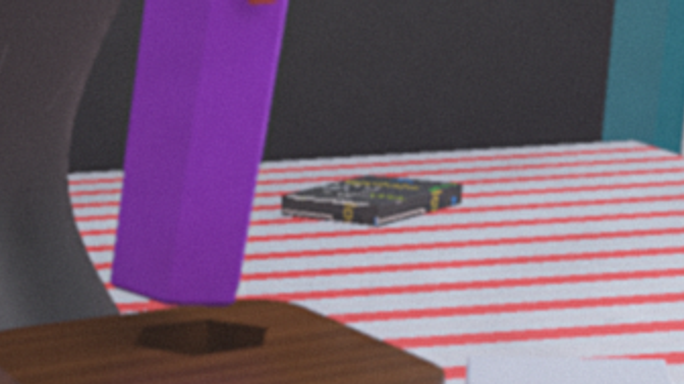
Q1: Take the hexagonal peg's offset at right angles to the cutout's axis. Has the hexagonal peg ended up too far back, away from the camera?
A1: Yes
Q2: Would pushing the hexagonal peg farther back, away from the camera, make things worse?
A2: Yes
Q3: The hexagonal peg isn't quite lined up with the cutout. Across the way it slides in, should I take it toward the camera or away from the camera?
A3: toward
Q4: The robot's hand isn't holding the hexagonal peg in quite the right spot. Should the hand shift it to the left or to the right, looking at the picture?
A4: It should shift it to the right.
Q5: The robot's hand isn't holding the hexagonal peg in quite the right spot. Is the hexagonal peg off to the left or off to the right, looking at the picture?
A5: It's off to the left.
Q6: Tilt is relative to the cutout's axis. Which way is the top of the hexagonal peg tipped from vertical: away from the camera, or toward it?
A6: toward
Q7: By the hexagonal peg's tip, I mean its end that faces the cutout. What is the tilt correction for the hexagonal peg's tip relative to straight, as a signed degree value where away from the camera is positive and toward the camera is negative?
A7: -2°
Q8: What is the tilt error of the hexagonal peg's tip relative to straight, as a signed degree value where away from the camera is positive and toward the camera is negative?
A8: +2°
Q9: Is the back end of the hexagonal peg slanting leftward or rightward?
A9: It slants rightward.
